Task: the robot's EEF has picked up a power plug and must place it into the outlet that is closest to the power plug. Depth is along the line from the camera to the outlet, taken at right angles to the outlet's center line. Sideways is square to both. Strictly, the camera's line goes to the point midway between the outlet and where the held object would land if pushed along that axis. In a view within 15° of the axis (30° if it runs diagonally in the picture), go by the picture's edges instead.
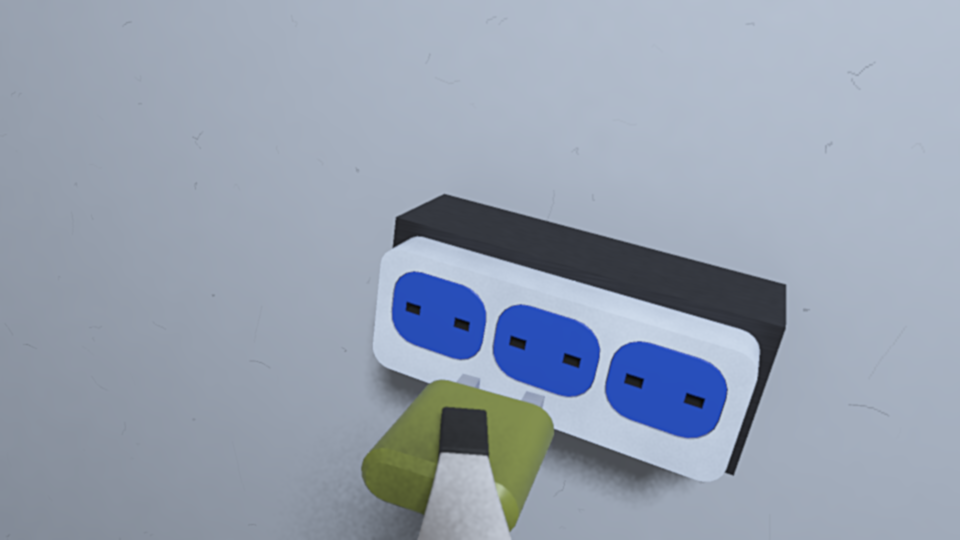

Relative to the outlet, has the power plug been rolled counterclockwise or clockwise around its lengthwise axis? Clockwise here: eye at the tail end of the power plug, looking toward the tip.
Counterclockwise

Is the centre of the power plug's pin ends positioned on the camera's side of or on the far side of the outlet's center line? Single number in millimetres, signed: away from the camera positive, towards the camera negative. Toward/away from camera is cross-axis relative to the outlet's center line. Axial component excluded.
-3.4

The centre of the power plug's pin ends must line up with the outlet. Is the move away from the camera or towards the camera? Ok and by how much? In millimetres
3.4 mm away

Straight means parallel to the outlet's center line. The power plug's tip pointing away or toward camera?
away

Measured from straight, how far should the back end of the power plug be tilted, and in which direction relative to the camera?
5°, away from the camera

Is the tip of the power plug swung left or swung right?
It's swung left.

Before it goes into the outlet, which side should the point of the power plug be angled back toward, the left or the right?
It should be angled back toward the right.

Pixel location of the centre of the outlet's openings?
(544, 351)

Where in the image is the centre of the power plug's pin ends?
(502, 389)

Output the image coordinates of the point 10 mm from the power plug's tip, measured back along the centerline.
(494, 403)

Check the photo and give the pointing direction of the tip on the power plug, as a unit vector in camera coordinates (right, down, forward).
[0.31, -0.27, 0.91]

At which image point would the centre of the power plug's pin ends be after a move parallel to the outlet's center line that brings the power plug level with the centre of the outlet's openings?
(541, 339)

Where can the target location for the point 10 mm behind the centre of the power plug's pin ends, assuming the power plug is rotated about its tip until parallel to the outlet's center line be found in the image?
(491, 403)
